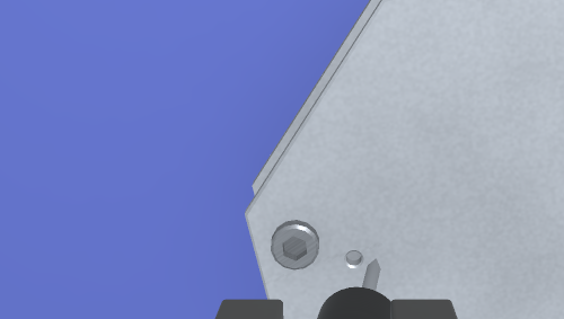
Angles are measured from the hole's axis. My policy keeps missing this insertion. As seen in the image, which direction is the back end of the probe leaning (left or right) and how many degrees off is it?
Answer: Left, 7.7 degrees

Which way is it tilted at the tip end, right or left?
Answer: right

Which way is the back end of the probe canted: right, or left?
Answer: It's canted left.

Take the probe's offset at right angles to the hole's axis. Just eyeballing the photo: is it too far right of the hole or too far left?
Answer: It's too far right.

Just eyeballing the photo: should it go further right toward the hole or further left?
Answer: It should go further left.
